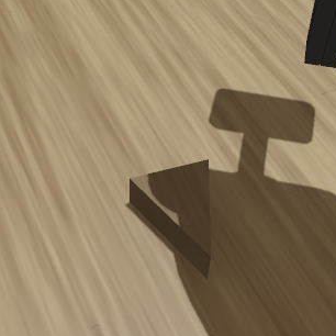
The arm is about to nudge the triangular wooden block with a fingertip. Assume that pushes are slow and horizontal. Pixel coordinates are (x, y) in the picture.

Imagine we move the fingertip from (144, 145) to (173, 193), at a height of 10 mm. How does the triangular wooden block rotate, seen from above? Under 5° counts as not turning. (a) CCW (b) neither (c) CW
b
